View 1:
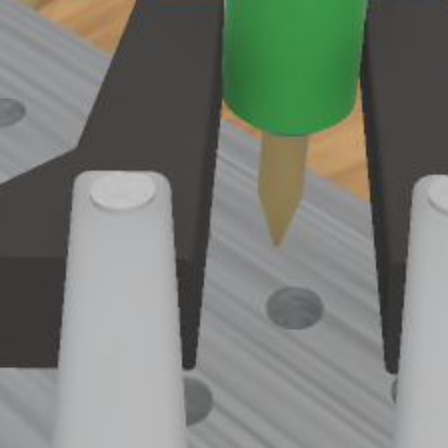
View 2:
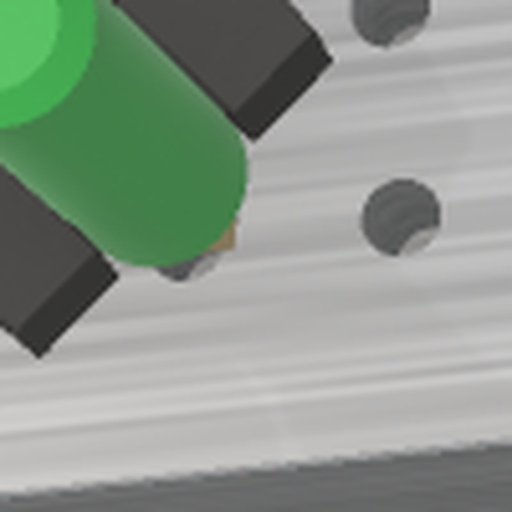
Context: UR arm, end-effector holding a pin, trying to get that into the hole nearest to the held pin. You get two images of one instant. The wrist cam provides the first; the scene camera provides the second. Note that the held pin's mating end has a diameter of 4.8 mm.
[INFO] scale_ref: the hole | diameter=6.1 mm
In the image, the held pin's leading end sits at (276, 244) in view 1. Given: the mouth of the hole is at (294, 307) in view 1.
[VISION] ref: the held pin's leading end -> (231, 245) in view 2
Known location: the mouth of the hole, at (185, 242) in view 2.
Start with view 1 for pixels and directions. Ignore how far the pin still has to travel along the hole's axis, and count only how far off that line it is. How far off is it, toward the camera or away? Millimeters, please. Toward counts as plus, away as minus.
-4.5 mm
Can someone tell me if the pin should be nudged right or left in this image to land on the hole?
It should be nudged right.
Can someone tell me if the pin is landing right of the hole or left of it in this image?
It's landing left of it.
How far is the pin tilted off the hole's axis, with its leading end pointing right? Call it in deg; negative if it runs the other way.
-4
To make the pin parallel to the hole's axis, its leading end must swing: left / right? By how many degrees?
right, 4°
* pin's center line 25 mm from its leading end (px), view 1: (292, 46)
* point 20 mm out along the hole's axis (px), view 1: (296, 155)
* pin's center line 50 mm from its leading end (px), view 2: (37, 66)
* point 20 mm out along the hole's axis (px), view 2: (122, 162)
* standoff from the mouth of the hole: 4.5 mm
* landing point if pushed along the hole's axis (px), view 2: (244, 262)
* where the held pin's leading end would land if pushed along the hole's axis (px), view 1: (276, 276)
